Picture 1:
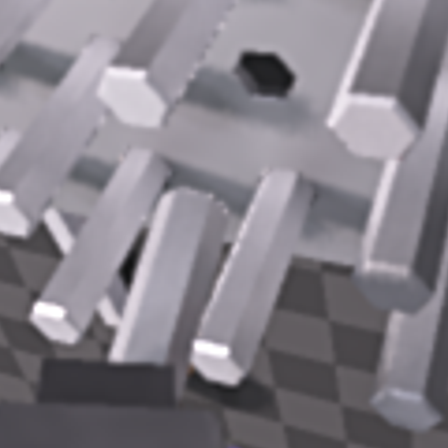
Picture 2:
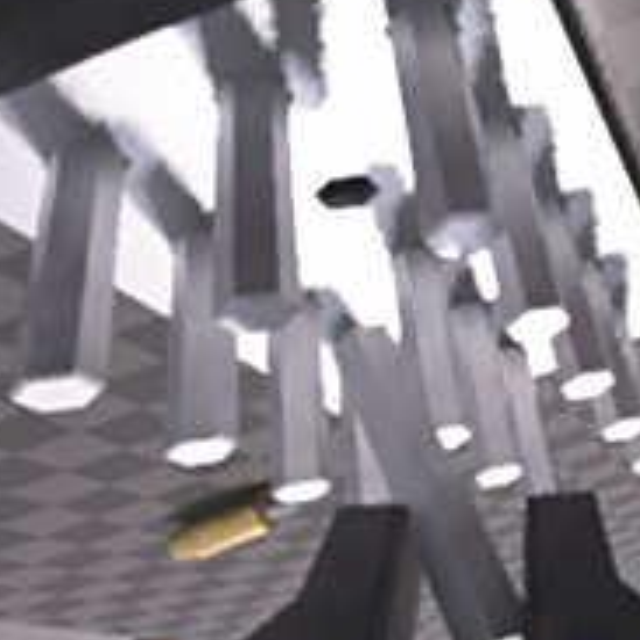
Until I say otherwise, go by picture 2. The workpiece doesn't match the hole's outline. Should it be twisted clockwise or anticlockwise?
anticlockwise
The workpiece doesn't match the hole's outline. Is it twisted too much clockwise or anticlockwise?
clockwise
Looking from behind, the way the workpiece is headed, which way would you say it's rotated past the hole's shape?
Clockwise.
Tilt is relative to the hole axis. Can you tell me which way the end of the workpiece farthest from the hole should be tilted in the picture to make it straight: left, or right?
Left
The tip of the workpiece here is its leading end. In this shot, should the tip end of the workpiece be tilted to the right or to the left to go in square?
It should be tilted to the right.
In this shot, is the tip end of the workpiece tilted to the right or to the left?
It's tilted to the left.
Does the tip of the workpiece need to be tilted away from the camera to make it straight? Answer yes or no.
no
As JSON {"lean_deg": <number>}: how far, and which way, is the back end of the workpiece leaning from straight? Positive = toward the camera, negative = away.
{"lean_deg": 8}
